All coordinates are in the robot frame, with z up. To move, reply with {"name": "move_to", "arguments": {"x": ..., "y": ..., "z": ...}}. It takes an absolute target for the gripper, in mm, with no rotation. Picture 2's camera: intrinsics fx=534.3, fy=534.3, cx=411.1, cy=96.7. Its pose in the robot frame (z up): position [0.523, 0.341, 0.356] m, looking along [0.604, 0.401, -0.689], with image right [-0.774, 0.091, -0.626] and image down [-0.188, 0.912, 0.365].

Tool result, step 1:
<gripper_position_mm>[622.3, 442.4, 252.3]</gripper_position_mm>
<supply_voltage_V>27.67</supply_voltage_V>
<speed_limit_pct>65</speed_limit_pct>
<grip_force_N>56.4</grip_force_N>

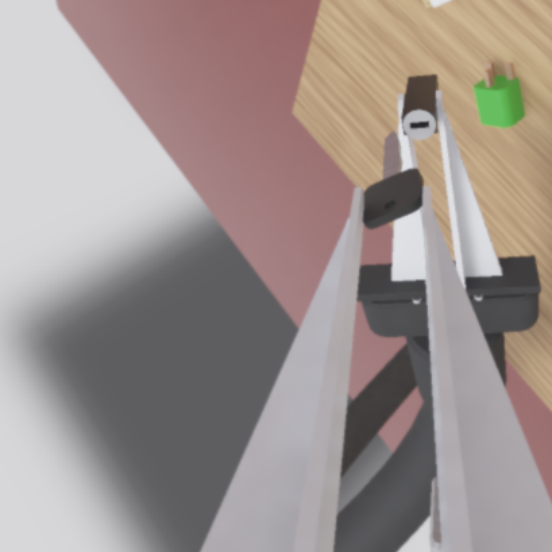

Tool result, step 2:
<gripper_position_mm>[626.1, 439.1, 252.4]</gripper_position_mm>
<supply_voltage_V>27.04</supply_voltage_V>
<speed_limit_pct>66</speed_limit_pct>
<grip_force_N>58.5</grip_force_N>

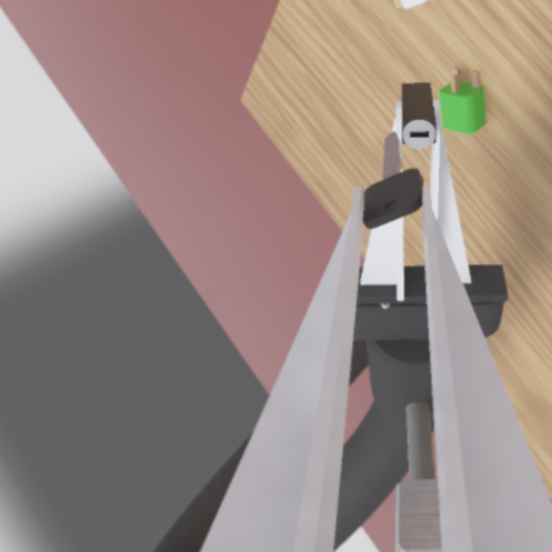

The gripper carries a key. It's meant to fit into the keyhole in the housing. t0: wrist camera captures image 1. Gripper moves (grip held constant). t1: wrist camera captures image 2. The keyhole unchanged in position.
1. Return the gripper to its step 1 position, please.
{"name": "move_to", "arguments": {"x": 622.3, "y": 442.4, "z": 252.3}}
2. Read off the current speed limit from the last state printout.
66%
